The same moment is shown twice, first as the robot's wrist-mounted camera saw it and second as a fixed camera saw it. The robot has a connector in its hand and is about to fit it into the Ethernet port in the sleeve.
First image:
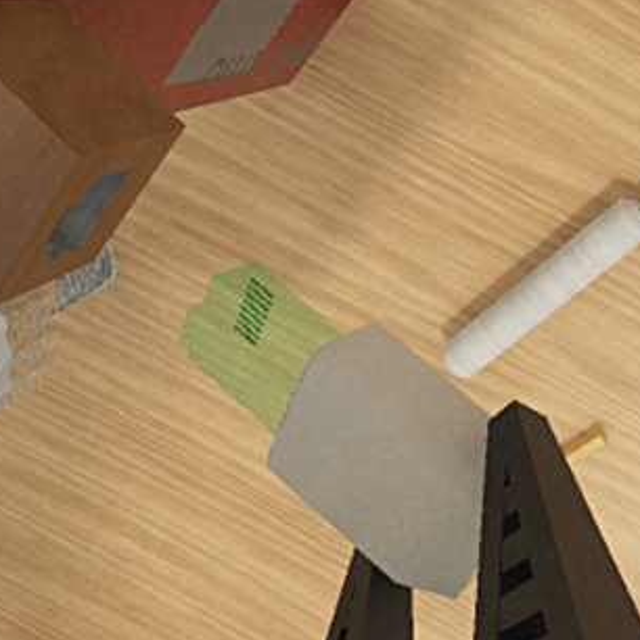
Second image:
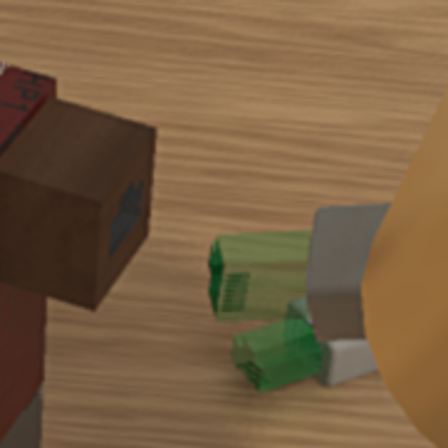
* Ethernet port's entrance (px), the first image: (87, 216)
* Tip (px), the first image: (219, 308)
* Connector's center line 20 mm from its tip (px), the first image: (352, 423)
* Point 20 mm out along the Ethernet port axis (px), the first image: (233, 355)
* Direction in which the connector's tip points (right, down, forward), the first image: [-0.75, -0.65, 0.14]
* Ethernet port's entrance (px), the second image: (126, 219)
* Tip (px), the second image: (216, 277)
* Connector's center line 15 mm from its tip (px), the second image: (316, 273)
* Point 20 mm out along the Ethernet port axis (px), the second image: (252, 258)
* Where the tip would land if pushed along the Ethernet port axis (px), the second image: (123, 249)
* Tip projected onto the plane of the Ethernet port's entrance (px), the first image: (113, 208)

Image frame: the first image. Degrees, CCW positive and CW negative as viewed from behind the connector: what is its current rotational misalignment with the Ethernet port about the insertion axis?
12°

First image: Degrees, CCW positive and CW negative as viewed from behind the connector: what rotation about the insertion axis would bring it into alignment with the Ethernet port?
-12°

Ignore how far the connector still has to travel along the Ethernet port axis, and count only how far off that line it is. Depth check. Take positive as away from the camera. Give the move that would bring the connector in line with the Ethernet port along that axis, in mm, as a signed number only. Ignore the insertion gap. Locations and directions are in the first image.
-4.7

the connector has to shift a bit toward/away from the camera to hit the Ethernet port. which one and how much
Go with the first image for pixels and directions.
toward, 4.7 mm

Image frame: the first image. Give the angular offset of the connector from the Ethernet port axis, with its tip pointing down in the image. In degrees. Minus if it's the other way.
3

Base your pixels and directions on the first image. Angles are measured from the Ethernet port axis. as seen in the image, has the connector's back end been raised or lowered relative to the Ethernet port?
it's been raised.

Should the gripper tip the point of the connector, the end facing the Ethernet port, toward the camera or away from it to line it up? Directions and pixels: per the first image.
Toward the camera

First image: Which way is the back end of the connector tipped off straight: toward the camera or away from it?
The back end is tipped toward the camera.
